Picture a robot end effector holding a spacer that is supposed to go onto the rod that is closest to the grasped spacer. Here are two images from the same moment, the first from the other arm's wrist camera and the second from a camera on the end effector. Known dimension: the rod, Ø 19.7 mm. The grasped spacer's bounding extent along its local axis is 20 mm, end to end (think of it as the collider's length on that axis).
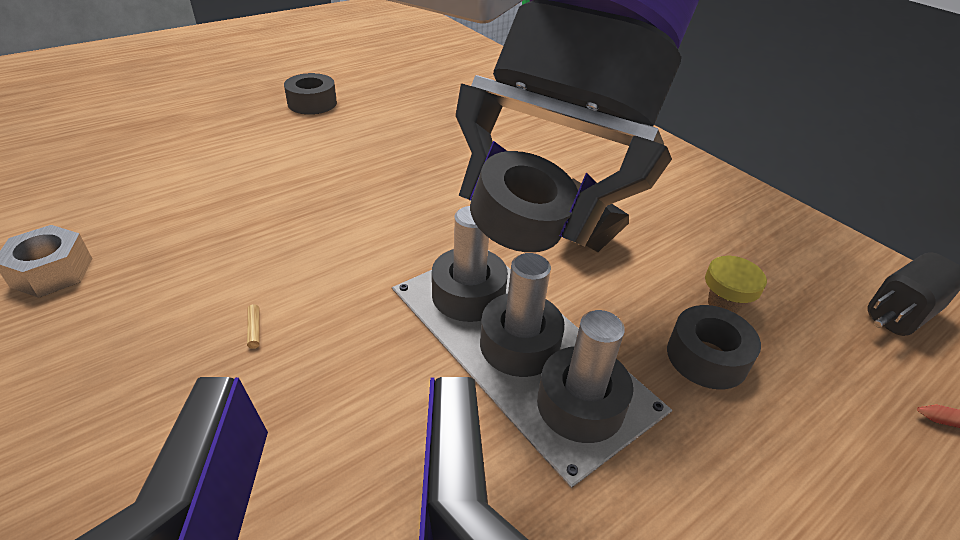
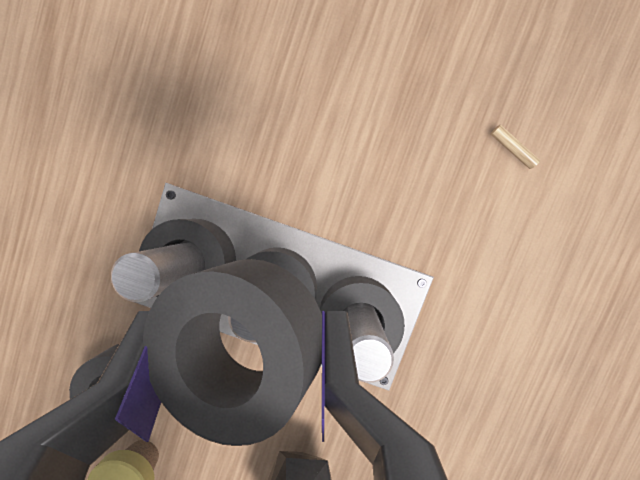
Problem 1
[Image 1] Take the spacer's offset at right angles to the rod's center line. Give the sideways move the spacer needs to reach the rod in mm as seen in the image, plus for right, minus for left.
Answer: +9.6 mm

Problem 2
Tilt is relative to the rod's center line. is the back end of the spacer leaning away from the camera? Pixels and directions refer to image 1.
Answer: no

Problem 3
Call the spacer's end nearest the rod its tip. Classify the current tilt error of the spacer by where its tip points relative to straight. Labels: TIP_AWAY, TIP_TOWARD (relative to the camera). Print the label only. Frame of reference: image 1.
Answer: TIP_AWAY

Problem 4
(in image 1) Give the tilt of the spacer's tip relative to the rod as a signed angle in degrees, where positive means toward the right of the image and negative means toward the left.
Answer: -13°

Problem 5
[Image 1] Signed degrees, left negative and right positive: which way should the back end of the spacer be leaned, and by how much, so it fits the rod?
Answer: -13°

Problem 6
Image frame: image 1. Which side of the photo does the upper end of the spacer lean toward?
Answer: The right.
